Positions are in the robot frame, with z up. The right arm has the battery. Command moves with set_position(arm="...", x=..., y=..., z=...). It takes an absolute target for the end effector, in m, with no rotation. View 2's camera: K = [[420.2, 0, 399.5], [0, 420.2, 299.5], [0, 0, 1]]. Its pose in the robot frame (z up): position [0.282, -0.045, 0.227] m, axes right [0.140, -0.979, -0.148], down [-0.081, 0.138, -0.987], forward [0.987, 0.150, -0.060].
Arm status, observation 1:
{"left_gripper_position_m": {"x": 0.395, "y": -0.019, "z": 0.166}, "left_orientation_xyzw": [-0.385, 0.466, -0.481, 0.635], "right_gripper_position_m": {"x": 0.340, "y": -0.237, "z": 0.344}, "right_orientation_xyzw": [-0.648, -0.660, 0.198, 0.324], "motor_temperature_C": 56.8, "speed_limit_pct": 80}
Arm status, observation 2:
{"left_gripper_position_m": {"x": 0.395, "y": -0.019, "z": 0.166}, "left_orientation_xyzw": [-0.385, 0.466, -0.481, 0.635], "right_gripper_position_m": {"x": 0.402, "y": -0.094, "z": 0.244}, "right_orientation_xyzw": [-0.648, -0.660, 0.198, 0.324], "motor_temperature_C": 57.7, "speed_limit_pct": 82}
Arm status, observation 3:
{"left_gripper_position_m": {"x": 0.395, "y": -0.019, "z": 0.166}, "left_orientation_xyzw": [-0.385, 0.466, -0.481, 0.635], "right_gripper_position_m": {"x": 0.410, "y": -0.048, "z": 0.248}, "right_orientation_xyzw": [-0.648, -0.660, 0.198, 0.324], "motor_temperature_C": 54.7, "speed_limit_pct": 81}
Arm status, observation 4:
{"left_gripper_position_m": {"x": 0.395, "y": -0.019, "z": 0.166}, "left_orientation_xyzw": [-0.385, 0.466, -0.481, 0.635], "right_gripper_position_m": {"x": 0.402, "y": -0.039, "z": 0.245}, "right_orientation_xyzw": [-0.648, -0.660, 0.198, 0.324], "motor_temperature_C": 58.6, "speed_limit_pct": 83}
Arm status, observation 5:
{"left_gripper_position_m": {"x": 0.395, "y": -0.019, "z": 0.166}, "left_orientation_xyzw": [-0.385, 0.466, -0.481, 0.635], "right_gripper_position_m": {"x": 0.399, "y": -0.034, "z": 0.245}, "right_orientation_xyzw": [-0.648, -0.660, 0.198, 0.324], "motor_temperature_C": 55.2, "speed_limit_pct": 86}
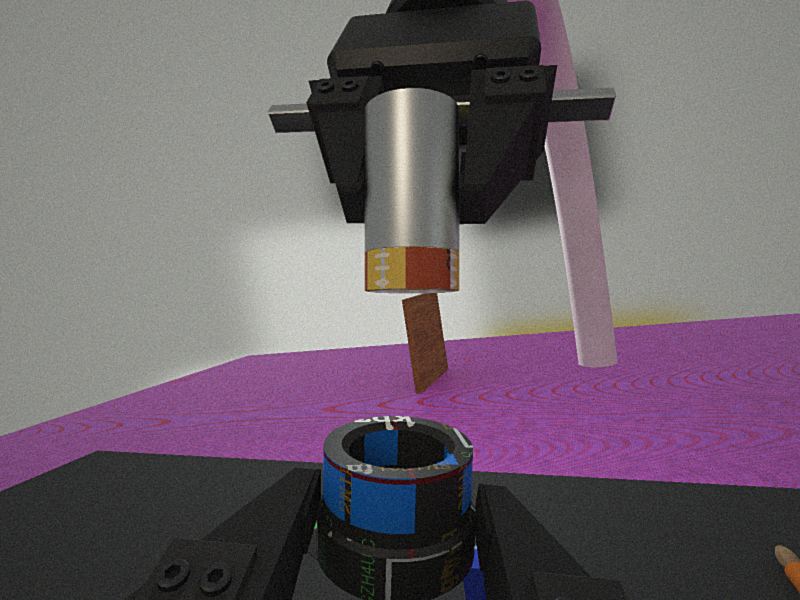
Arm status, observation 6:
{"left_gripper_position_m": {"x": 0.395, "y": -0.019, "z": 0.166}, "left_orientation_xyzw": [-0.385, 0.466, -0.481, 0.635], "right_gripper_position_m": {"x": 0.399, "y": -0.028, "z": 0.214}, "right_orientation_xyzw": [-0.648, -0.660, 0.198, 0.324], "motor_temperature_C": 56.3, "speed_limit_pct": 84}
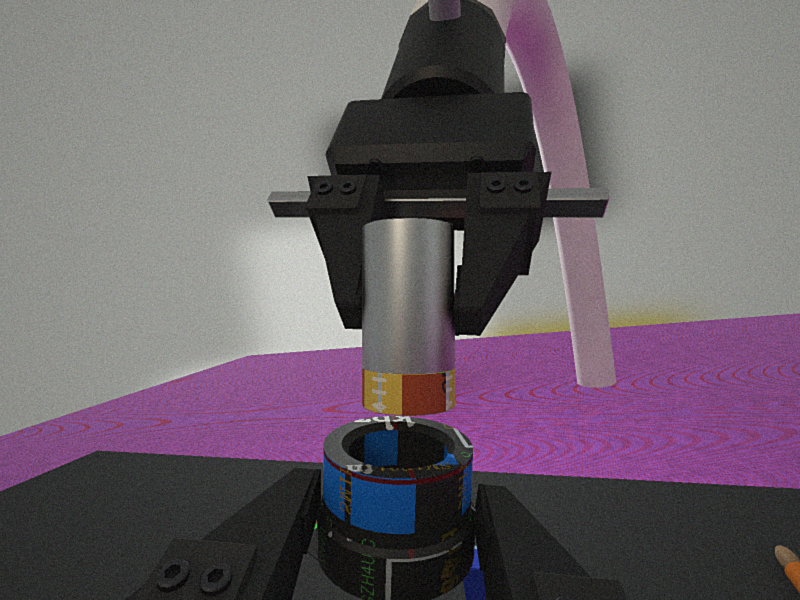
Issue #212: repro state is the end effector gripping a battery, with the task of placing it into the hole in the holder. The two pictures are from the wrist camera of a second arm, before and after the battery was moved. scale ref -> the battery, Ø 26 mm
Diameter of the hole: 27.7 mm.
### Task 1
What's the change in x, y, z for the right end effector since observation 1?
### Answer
{"x": 0.059, "y": 0.209, "z": -0.130}
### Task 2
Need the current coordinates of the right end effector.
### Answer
{"x": 0.399, "y": -0.028, "z": 0.214}
